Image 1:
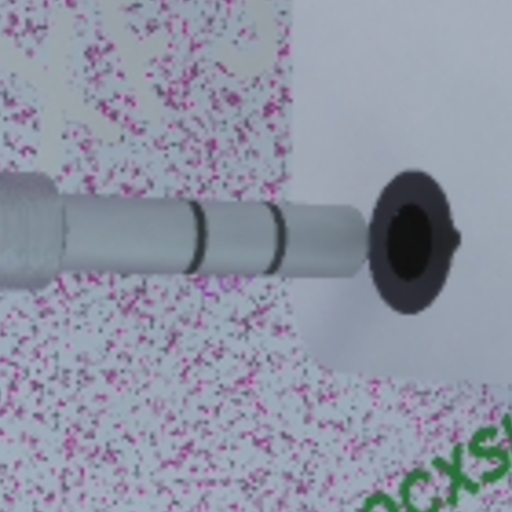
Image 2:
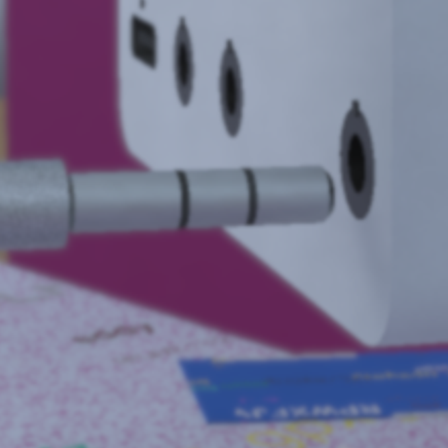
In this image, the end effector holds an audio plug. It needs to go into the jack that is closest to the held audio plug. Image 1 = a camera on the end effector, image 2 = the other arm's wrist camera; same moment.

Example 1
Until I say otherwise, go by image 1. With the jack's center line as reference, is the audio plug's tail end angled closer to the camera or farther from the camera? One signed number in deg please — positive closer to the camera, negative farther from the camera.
1

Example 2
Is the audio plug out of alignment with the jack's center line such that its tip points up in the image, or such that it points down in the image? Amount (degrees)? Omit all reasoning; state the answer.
0°

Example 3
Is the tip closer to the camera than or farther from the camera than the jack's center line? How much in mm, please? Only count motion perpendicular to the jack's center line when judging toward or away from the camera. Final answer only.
Farther, 3.3 mm

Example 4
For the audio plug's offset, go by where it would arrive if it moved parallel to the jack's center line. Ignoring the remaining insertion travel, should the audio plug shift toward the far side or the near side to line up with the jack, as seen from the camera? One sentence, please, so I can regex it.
It should shift toward the near side.

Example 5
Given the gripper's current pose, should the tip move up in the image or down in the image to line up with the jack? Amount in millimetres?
Up, 0.1 mm
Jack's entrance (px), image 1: x=409, y=242
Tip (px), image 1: x=356, y=242
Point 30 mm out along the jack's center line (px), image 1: x=91, y=234
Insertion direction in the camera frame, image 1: [0.93, 0.00, 0.37]
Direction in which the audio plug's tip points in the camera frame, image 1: [0.93, 0.00, 0.38]
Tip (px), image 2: x=329, y=193
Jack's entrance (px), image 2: x=357, y=163
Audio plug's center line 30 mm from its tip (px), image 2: x=61, y=203
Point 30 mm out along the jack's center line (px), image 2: x=90, y=175
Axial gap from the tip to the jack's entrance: 3.2 mm
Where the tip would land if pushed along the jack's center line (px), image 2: x=356, y=192
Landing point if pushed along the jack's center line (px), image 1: x=387, y=243

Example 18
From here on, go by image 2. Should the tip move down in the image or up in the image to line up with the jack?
Up
